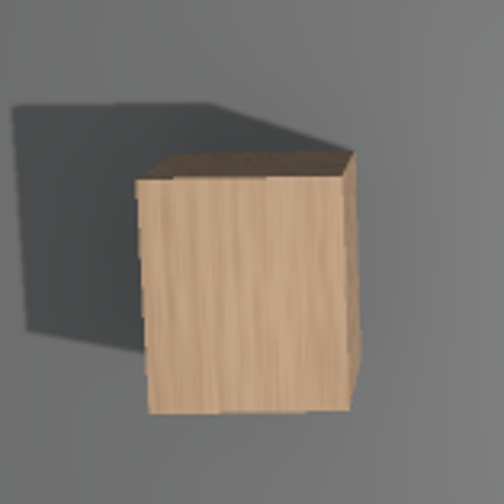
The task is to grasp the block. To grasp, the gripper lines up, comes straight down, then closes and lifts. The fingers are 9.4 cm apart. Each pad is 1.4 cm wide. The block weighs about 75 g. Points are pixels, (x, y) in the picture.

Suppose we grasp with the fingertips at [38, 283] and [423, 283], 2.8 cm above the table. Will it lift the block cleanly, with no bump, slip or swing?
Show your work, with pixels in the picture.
Way in: clear.
The fingers overlap it by 2.0 cm from their tips.
Width at the pads: 4.6 cm
Once gripped, the pads press on it head-on.
Weight: about 75 g
Center of mass: [257, 275], 0.1 cm horizontally from the middle of where it's gripped
The pads can hold that.
Answer: Yes.
